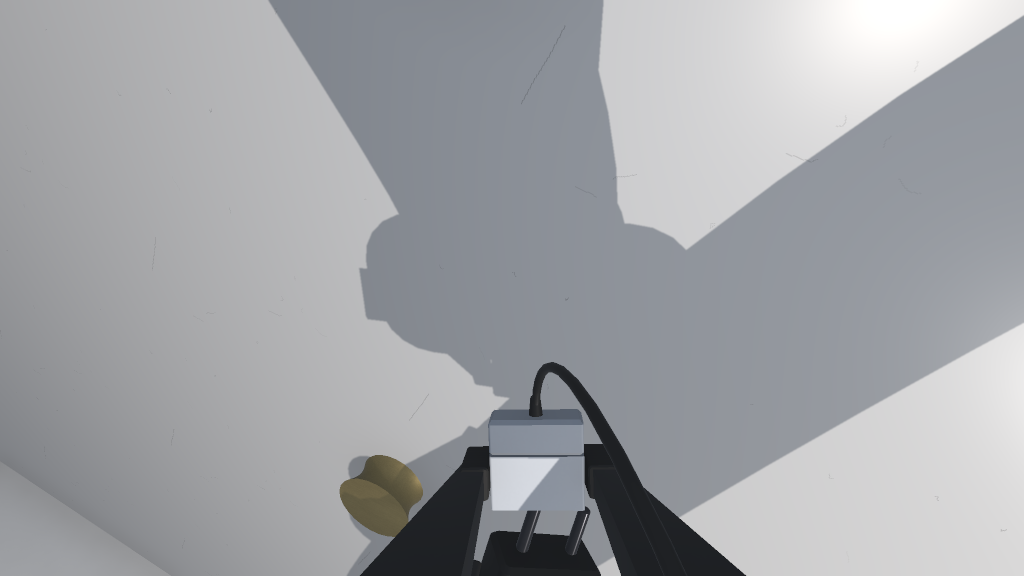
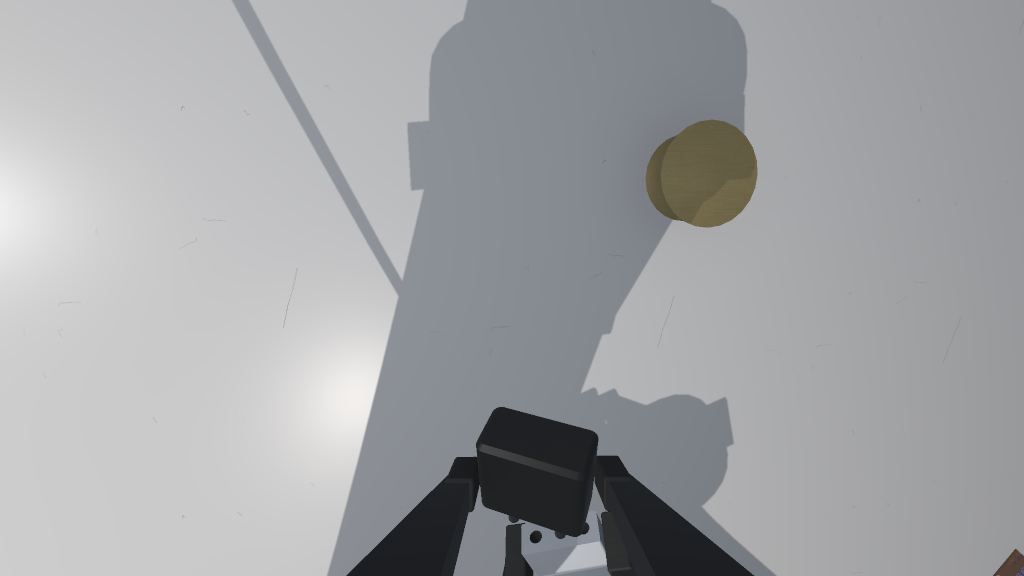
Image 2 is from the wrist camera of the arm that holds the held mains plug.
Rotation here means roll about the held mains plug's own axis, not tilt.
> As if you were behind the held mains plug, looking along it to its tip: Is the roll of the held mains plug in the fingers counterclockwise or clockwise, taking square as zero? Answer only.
clockwise
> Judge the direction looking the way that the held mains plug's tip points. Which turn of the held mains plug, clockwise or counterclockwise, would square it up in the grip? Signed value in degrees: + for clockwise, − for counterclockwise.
-20.0
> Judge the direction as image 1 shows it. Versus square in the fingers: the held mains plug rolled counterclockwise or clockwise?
counterclockwise
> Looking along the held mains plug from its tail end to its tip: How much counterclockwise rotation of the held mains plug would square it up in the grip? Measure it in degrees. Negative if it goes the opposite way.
20.0
